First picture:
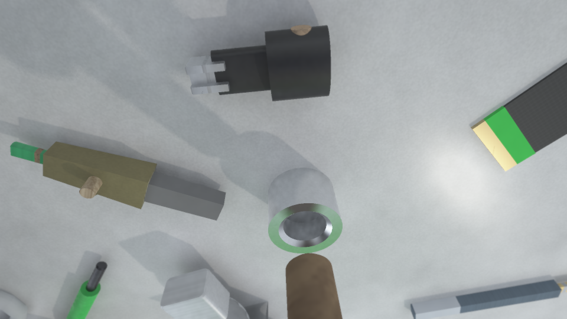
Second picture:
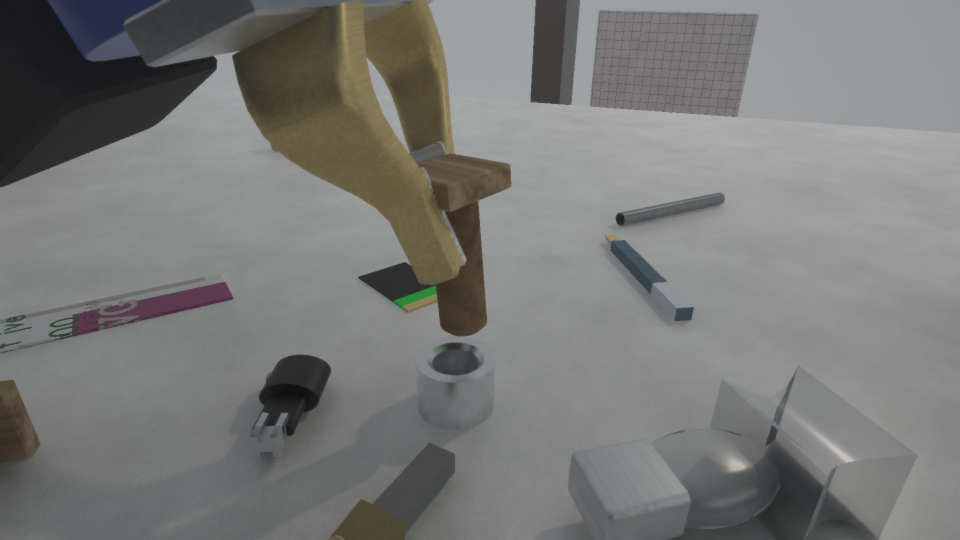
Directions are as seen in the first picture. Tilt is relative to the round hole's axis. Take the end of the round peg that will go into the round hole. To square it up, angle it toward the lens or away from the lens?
Toward the lens

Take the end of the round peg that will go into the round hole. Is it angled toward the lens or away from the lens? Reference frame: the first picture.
Away from the lens

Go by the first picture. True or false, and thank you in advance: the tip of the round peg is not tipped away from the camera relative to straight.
False

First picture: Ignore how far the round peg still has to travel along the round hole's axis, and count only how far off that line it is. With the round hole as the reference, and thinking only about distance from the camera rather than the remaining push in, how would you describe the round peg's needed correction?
Closer to the camera

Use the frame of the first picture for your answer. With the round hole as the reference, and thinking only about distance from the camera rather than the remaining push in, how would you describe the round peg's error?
Further from the camera than the target

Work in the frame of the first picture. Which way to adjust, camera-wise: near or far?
Near.
